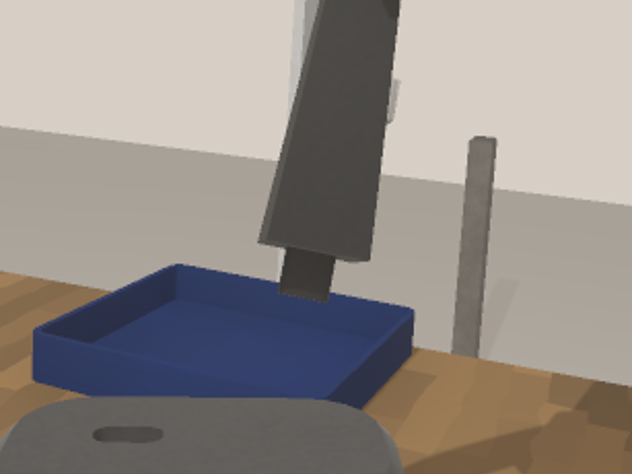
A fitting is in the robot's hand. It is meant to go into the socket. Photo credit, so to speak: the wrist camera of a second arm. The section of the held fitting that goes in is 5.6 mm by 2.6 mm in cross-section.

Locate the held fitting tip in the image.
(302, 297)

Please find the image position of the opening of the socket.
(128, 434)

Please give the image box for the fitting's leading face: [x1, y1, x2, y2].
[277, 292, 327, 303]

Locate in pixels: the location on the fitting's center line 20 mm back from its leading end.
(336, 119)

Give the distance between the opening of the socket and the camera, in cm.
9.2 cm

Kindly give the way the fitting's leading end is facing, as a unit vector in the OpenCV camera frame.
[-0.20, 0.96, -0.19]

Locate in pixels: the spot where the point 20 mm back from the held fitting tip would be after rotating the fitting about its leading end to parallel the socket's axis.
(305, 114)

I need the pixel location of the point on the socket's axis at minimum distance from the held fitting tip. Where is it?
(128, 396)

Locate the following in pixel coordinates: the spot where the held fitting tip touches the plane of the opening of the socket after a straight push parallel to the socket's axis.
(302, 327)

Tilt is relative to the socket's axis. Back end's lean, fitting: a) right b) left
a

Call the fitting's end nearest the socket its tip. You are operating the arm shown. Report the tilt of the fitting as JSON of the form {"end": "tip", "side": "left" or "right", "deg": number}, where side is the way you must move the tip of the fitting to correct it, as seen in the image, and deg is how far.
{"end": "tip", "side": "right", "deg": 11}

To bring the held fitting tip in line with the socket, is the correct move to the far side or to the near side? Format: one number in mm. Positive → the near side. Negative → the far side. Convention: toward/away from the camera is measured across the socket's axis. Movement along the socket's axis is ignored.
26.2

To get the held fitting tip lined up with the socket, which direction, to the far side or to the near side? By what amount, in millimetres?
26.2 mm to the near side

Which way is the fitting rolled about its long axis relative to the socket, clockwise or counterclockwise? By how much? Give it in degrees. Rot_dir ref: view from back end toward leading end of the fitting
4 degrees counterclockwise

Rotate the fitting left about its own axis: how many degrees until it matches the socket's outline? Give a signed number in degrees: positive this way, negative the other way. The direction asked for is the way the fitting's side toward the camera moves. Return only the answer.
4

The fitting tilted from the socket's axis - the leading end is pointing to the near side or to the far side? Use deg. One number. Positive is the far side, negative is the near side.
-18

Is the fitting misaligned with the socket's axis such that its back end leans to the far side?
Yes
